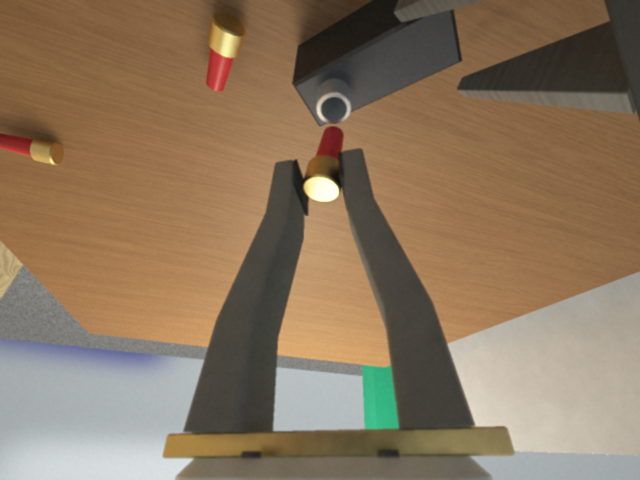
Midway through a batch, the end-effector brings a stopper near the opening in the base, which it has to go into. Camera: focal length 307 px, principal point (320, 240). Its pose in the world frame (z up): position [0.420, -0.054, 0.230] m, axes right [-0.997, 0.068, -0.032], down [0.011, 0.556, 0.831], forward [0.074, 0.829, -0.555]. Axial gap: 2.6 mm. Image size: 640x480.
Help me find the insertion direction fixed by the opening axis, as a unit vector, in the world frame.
[0.00, 0.00, -1.00]

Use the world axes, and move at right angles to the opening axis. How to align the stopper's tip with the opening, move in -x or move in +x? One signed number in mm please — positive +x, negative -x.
-0.5

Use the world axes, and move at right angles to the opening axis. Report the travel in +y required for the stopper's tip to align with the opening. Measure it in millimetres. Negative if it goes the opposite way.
-13.2

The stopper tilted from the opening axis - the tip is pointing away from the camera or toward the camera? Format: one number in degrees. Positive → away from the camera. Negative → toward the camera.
-2

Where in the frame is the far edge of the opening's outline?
(333, 121)

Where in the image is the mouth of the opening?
(333, 109)

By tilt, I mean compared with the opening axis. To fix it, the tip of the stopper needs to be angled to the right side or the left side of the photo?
It needs to be angled to the left side.

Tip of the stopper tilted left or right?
Right

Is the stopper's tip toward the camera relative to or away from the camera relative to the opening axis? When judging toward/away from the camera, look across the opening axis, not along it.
Away

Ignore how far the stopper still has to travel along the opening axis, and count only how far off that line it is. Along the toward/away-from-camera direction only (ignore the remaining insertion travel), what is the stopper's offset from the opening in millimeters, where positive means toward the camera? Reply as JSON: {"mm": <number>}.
{"mm": -13.2}

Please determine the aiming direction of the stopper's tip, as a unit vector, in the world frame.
[-0.15, -0.03, -0.99]

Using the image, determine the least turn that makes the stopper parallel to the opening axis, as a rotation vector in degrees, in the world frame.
[2, -8, 0]

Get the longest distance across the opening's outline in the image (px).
27 px

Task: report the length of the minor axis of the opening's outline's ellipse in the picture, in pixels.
24 px

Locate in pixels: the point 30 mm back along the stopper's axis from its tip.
(324, 175)

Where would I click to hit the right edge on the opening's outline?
(347, 109)

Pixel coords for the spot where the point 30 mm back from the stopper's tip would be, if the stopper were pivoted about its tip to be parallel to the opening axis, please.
(333, 174)

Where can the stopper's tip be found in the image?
(333, 134)

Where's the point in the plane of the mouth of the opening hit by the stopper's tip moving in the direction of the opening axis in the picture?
(333, 131)
